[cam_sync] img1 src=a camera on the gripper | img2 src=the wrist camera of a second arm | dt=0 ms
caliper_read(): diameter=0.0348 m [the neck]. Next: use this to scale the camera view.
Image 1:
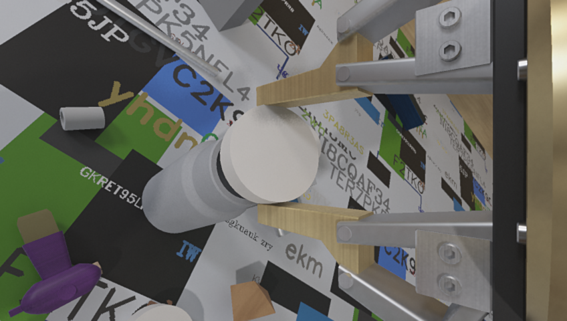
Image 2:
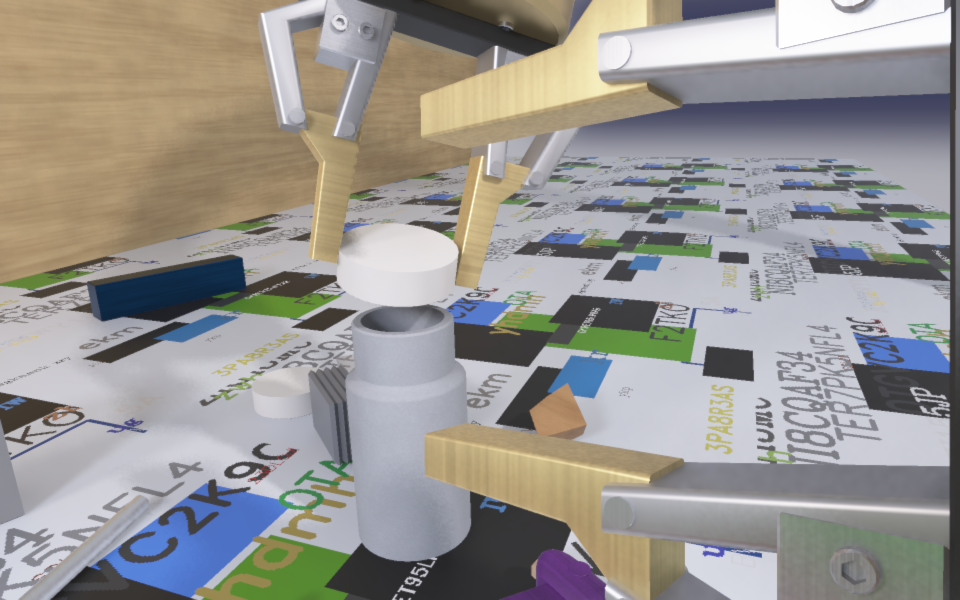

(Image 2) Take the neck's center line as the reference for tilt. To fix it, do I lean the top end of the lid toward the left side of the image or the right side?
Left side
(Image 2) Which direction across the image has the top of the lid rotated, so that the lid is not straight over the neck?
Right
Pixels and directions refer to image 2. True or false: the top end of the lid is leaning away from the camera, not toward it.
False
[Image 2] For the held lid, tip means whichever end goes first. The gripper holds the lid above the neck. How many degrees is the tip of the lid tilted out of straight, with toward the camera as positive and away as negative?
-12°
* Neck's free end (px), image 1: (244, 168)
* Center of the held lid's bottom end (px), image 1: (264, 158)
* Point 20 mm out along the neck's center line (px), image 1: (271, 155)
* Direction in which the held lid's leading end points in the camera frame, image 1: [-0.48, 0.19, 0.85]
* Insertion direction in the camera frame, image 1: [-0.64, 0.28, 0.71]
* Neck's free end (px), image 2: (402, 317)
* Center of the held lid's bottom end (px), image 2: (396, 279)
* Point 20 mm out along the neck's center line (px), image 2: (399, 260)
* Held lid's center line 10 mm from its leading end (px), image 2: (398, 252)
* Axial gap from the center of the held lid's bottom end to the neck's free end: 13.3 mm
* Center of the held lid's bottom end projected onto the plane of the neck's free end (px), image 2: (398, 316)
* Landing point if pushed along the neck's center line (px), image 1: (247, 166)
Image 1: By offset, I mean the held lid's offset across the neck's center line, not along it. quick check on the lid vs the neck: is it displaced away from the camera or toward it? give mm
away from the camera, 2.1 mm
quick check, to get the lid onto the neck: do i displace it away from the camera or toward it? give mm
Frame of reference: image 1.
toward the camera, 2.1 mm
